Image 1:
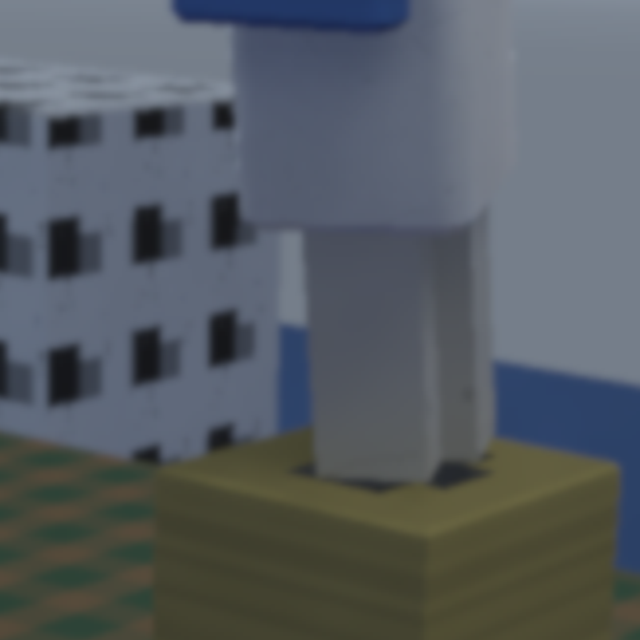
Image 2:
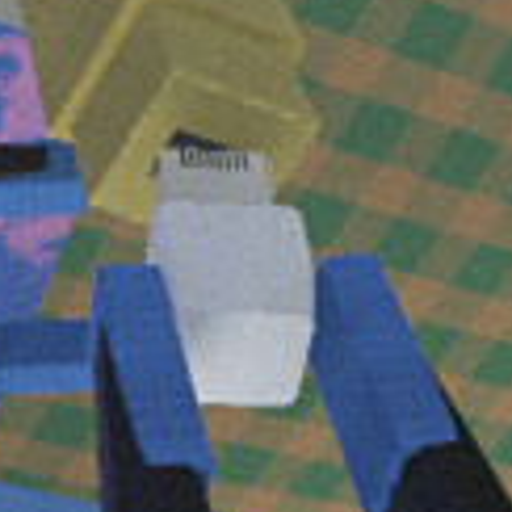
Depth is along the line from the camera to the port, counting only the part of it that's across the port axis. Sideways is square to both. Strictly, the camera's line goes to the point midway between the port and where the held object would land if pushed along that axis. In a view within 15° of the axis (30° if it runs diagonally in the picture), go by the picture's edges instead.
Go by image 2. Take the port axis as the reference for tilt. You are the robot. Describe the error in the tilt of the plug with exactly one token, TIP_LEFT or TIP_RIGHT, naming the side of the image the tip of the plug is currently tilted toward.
TIP_RIGHT

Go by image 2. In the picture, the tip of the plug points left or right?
right

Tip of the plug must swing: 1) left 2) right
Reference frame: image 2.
1

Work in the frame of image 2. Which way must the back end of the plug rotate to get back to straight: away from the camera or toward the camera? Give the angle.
Away from the camera, 6°

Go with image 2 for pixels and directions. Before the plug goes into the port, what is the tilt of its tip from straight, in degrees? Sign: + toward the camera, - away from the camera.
-6°

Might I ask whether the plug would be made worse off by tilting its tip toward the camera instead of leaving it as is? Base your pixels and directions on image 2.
No

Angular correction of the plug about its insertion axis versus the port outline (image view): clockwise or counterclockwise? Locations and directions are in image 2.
clockwise

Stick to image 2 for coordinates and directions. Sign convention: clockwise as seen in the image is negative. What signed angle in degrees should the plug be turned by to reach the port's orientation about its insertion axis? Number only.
-23
